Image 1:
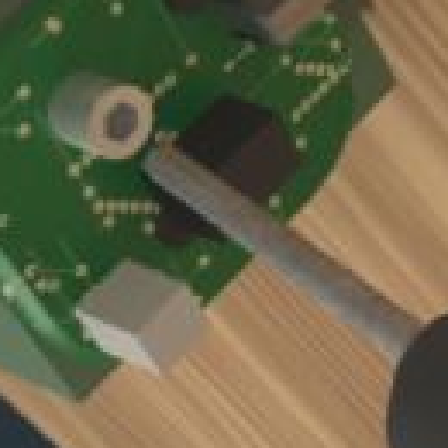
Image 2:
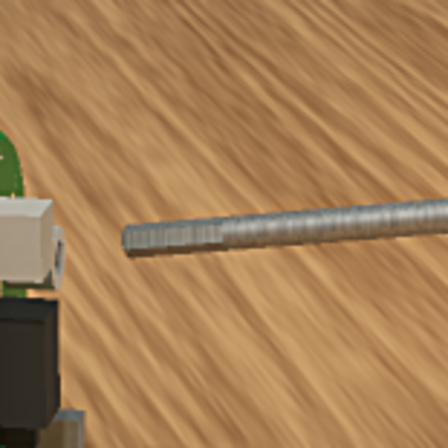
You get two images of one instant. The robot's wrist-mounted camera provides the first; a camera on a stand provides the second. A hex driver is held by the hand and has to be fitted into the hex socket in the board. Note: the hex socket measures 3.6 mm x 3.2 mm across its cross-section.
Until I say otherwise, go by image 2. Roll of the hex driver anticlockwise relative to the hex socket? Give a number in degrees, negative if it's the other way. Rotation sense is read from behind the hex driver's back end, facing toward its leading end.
-18.3
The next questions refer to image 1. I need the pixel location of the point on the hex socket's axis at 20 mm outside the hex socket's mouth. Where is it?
(297, 187)
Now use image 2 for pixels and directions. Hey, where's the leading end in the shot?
(126, 241)
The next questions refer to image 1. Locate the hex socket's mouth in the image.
(121, 122)
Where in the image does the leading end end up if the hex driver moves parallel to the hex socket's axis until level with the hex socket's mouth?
(103, 138)
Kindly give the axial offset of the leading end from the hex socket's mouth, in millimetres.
6.5
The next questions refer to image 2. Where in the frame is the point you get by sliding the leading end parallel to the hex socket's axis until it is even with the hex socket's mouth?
(58, 238)
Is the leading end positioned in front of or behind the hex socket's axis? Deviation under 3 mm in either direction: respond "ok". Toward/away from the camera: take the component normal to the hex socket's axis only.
ok
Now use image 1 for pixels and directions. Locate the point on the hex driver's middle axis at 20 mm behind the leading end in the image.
(319, 275)
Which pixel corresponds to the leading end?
(159, 159)
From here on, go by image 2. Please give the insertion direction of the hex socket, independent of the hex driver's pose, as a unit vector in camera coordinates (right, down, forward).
[-0.96, -0.04, 0.27]
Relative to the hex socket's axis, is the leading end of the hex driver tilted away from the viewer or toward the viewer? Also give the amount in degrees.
8.8° away
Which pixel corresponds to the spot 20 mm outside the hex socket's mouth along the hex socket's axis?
(268, 269)
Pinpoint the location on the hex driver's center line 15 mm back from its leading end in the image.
(278, 229)
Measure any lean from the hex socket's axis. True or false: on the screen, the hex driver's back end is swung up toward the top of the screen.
True
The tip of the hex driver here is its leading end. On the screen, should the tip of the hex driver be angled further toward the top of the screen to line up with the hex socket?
Yes
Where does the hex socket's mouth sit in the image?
(59, 258)
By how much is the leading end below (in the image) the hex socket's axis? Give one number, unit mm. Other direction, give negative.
-1.9
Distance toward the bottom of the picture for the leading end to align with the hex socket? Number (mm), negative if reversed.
1.9
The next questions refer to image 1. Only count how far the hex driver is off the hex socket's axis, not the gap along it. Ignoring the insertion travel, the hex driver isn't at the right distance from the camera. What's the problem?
It's too close to the camera.
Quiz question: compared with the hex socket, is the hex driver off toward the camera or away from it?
Toward it
